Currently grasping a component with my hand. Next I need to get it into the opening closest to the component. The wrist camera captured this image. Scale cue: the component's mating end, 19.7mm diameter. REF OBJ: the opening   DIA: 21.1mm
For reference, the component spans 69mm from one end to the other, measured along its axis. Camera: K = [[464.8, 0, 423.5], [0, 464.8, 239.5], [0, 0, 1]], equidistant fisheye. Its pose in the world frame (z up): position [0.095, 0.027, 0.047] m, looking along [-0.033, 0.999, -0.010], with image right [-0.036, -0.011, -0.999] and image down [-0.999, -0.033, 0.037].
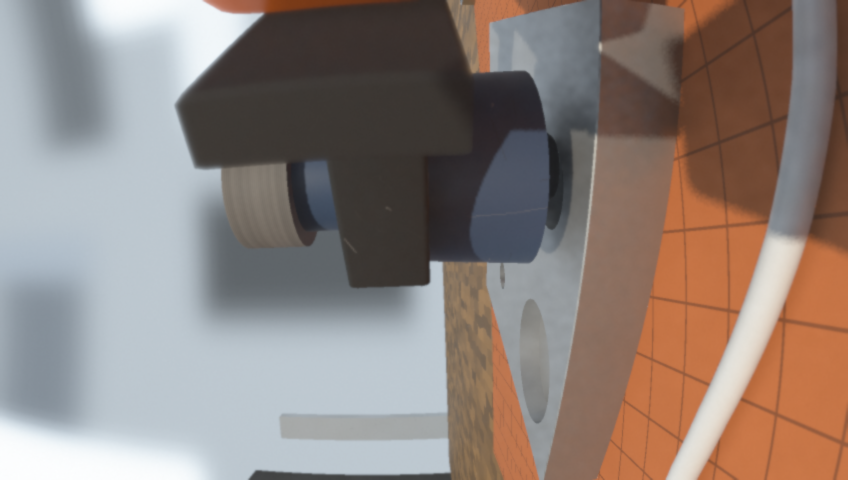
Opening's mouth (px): (549, 184)
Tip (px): (550, 166)
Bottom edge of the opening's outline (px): (550, 229)
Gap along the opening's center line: 0.8 mm
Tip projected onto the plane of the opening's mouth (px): (553, 166)
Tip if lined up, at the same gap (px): (546, 184)
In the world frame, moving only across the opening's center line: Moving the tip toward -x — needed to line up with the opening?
Yes
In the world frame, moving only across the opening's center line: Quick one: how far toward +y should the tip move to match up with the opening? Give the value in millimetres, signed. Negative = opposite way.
3.8
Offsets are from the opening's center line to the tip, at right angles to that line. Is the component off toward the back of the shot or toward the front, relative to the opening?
Toward the front
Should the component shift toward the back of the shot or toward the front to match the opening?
Toward the back
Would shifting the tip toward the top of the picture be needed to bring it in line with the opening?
No
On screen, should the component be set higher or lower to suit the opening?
lower
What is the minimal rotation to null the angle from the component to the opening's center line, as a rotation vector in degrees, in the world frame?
[0, 0, 0]
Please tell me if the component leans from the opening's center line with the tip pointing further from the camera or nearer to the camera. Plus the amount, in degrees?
0°
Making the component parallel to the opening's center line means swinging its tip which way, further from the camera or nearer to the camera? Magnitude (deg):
0°
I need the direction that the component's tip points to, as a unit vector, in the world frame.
[0.00, 0.00, -1.00]
